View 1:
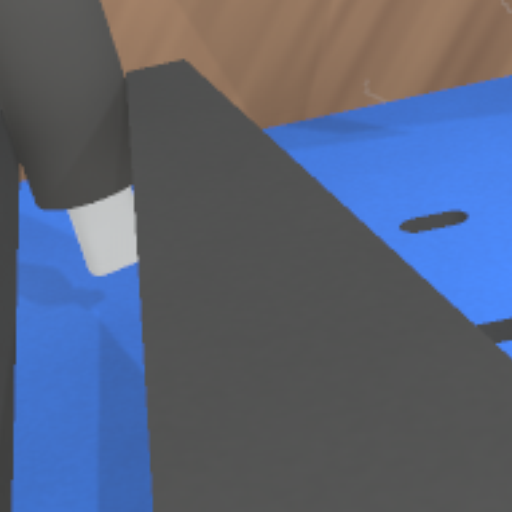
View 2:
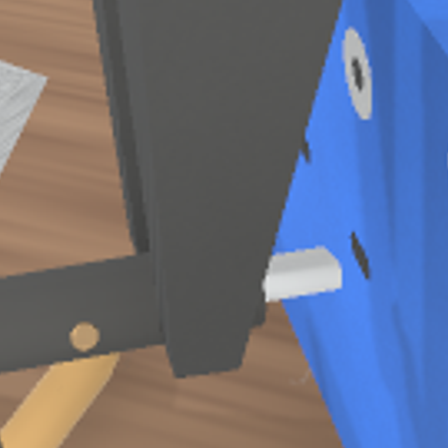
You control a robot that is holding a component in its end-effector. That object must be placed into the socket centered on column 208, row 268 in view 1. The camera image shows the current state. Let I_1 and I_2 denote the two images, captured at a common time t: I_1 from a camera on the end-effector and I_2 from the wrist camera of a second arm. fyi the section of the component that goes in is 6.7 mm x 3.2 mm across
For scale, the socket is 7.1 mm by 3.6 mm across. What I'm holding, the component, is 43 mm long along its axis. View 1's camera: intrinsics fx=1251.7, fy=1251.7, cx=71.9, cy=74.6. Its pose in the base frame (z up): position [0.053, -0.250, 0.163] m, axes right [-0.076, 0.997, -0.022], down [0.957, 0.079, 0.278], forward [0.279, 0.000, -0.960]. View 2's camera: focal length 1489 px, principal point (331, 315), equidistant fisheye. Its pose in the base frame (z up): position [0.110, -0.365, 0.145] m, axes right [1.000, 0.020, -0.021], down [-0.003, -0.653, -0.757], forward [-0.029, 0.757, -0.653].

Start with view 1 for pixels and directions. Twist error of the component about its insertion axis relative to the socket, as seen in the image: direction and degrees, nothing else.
counterclockwise 15°
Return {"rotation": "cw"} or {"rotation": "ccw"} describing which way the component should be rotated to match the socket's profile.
{"rotation": "cw"}
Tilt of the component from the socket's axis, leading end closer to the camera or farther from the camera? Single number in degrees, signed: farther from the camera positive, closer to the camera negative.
5
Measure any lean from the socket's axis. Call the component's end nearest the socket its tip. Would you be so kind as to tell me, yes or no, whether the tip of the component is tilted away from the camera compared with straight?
Yes
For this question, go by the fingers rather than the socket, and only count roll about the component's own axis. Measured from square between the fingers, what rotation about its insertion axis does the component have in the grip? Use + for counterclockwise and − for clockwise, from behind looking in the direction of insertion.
15°
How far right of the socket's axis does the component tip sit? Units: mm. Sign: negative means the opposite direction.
-8.6
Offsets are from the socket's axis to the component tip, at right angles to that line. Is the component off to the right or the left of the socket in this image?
The left
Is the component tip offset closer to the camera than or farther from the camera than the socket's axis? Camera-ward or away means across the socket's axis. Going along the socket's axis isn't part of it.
closer
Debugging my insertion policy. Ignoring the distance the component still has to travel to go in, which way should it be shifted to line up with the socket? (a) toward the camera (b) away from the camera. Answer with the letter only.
b
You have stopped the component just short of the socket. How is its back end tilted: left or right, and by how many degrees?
Left, 4°
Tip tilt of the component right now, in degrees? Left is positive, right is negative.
-4°
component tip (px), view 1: (120, 260)
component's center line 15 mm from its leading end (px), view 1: (75, 129)
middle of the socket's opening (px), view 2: (360, 255)
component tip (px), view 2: (331, 267)
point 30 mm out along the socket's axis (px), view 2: (96, 310)
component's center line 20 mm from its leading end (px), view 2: (145, 299)
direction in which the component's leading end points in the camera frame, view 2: [0.93, -0.17, 0.31]
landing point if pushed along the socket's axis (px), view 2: (383, 256)
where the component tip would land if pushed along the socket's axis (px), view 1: (133, 311)
